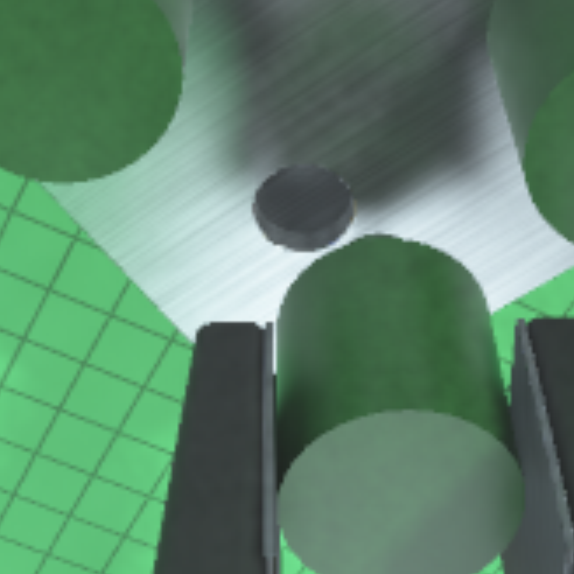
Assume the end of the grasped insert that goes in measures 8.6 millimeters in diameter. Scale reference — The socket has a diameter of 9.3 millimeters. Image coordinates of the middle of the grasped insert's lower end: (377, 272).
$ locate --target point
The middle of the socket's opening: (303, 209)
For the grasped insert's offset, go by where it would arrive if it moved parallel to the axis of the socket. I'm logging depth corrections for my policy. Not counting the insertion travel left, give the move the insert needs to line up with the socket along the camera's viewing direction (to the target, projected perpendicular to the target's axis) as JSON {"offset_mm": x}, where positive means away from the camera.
{"offset_mm": -2.6}
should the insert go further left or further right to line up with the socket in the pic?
further left
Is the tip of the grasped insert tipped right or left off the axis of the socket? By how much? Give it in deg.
0.0 deg
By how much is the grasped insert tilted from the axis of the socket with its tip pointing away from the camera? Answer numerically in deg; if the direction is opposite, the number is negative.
0.0
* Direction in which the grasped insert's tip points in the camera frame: [-0.03, -0.63, 0.78]
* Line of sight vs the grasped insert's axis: 33.1 deg
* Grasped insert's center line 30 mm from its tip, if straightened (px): (400, 495)
